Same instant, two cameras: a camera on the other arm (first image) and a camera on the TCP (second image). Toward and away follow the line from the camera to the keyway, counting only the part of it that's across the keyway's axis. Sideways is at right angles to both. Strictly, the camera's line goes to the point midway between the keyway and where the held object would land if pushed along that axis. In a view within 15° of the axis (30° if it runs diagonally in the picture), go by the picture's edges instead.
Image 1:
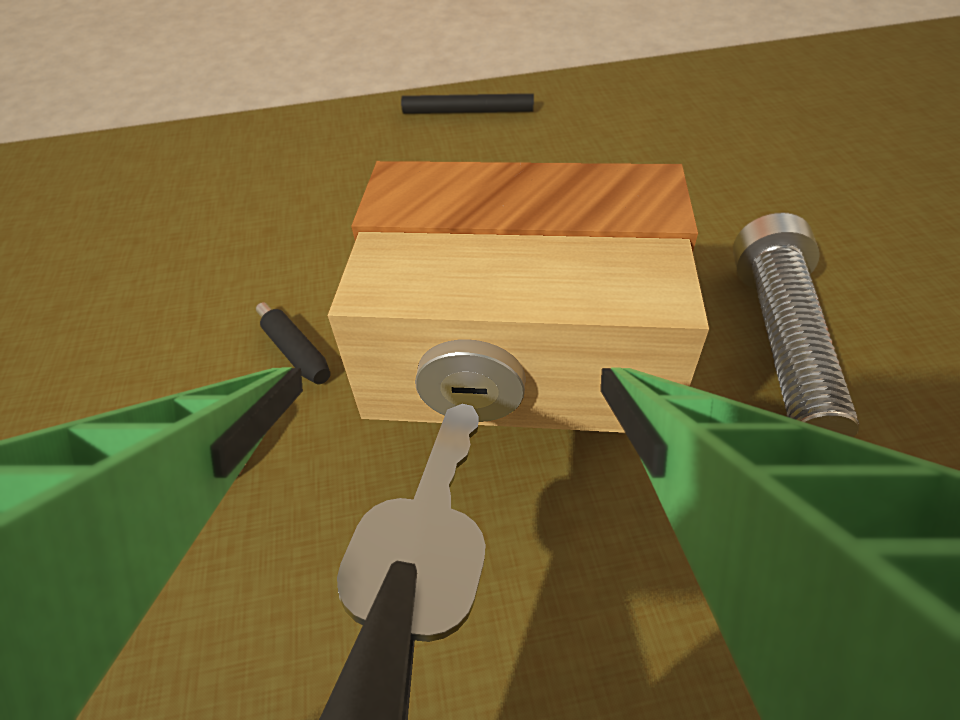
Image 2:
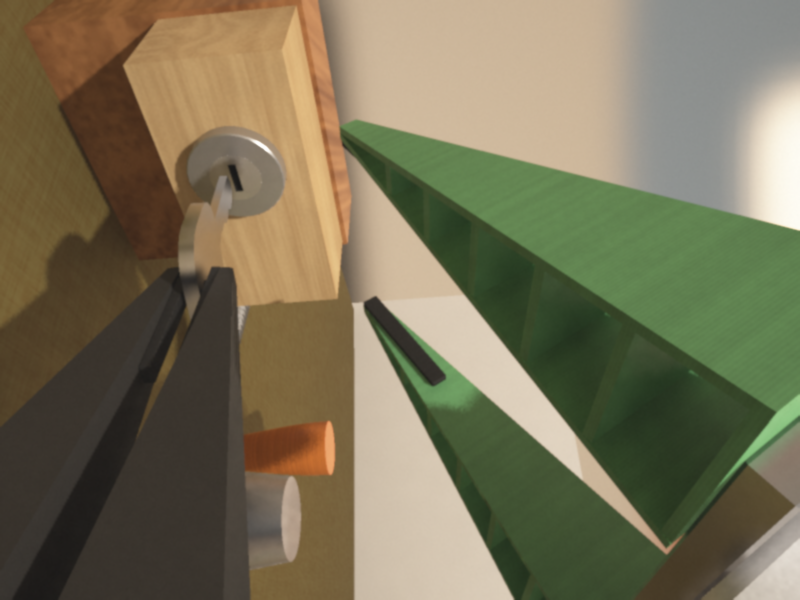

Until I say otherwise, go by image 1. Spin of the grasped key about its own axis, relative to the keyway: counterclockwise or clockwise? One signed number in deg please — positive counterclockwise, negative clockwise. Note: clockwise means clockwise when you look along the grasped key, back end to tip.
-5

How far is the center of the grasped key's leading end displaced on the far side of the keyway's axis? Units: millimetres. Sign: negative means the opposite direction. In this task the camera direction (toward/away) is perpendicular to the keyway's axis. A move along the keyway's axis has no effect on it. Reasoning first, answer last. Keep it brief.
Image 1: tip at (467, 407), keyway at (469, 390)
Image 2: tip at (227, 186), keyway at (235, 178)
Let g be the gap along the axis, d the offset away from image 1's camera, and s the offset to the right in image 1
s ≈ 0.0 mm
In image 1 it looks 4.2 mm out along the axis: 0.79 g + 0.62 d = 4.2
In image 2 it looks -1.5 mm across the axis (right is positive): -0.93 d + 0.38 s = -1.5
Solving: g = 4.1 mm, d = 1.6 mm
So: 1.6

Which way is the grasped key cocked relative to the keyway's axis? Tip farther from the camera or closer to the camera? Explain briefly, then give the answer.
If it were straight, the grasped key would be seen about 54° from end-on
It's seen about 49° from end-on
Its back end leans 54 - 49 = 5° closer to the camera, so its tip points farther from the camera
So: Farther

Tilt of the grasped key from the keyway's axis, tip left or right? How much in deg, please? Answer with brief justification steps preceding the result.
Tip at (467, 407)
30 mm back along its center line: (432, 507)
If it were straight, that would be at (452, 518)
The difference has a component of 20.4 px left
At about 4.65 px/mm, that's 20.4 / 4.65 = 4.4 mm
Its back end leans asin(4.4 / 30) = 8° that way, so its tip points right
So: 8° right
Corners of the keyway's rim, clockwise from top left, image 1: (451, 386), (487, 388), (487, 394), (452, 392)
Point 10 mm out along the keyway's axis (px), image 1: (464, 423)
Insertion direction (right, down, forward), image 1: [0.10, -0.75, 0.66]
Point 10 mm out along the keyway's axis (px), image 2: (229, 198)
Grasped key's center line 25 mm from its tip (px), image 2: (215, 229)
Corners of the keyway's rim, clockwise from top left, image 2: (227, 164), (235, 164), (243, 191), (236, 191)
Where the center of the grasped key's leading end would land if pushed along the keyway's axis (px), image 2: (230, 178)
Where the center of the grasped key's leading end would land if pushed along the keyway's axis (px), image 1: (469, 394)
